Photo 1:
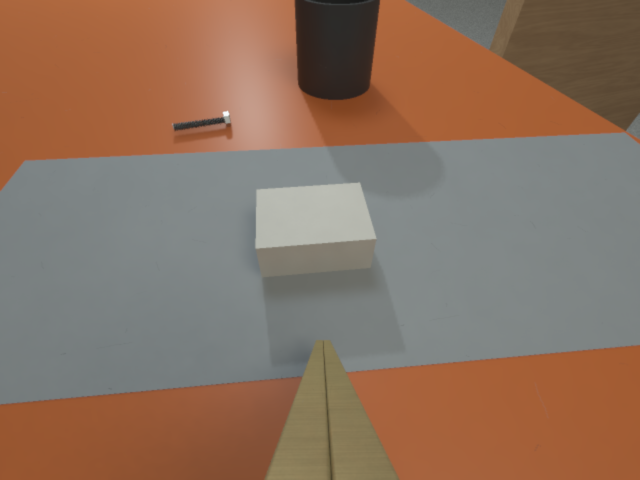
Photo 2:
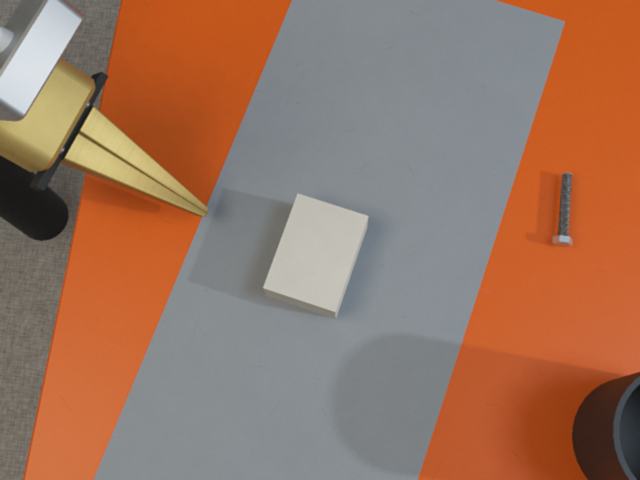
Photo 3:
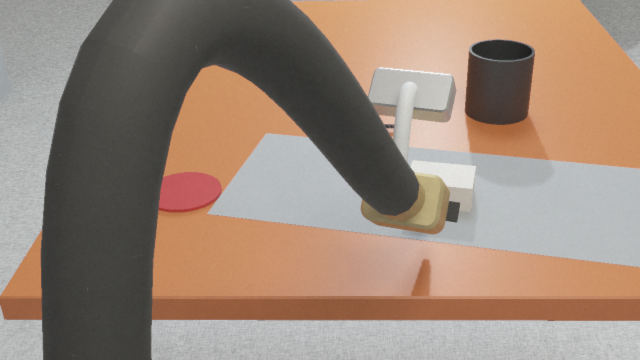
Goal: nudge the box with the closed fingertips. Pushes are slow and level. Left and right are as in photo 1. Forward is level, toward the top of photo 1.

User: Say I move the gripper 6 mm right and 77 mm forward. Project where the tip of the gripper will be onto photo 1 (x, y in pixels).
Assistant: [331, 232]

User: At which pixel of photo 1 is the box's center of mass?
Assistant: [312, 228]

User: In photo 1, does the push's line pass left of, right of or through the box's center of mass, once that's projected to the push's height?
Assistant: Right of it

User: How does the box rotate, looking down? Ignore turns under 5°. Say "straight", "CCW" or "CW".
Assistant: CCW

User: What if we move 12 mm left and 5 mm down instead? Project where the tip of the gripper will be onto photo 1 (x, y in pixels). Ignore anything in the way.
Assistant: [300, 350]
